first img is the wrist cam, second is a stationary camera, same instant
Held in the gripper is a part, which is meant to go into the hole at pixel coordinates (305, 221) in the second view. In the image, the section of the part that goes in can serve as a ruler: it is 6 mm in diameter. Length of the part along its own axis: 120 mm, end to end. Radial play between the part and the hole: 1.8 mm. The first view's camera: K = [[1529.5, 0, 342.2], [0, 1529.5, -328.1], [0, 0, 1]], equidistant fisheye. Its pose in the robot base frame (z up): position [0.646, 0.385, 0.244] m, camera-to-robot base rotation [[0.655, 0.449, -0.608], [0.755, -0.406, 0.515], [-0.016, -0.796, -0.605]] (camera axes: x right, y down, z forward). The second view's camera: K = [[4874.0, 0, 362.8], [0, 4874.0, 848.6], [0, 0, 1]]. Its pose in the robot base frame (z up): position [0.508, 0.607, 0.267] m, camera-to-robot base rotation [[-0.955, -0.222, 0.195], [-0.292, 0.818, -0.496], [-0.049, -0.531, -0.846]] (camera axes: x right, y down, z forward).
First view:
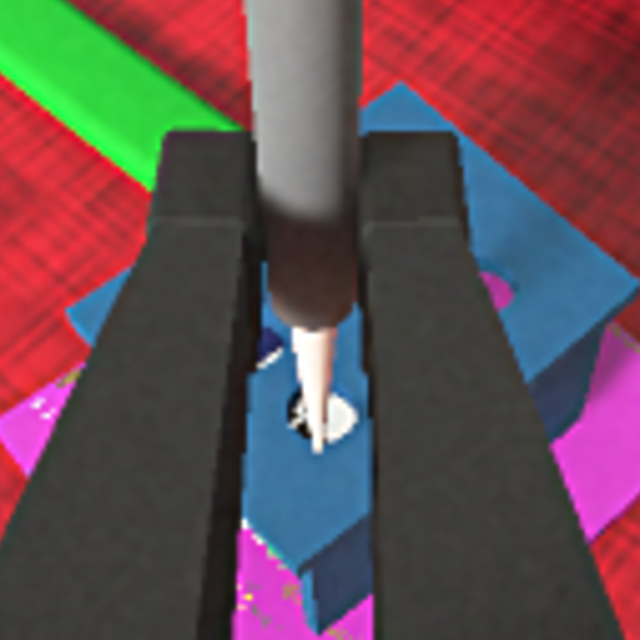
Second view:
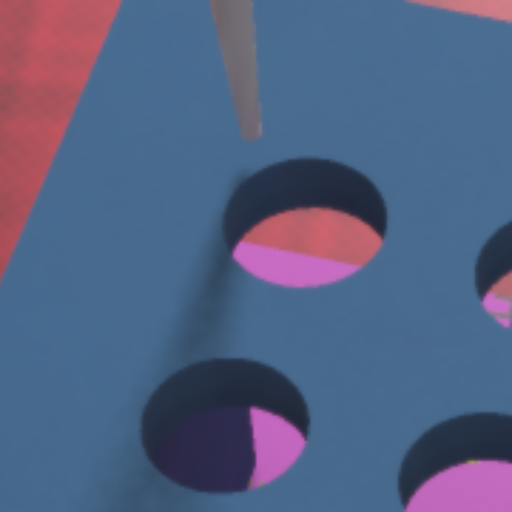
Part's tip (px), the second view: [251, 132]

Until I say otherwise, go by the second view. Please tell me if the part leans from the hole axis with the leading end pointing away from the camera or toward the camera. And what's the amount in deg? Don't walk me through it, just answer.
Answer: Toward, 2 degrees

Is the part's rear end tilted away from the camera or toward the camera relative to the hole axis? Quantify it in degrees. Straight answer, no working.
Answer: Away, 2 degrees

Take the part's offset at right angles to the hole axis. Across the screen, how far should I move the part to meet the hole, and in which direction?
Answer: 2.6 mm to the right

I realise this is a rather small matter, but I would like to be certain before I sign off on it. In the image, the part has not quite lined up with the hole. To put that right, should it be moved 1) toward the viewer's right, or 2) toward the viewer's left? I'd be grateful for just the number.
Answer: 1

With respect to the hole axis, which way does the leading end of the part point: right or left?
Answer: Right
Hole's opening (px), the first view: [321, 410]
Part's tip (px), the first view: [318, 446]
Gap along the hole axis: 1.6 mm
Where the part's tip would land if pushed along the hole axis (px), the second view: [253, 150]
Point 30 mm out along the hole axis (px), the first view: [315, 306]
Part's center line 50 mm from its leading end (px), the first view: [312, 275]

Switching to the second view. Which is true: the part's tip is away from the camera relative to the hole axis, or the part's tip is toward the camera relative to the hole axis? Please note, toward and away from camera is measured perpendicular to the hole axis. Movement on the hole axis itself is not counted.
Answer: Away

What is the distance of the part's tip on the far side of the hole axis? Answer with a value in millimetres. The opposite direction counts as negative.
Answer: +5.7
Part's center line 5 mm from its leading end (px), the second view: [242, 73]
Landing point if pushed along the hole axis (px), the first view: [319, 451]
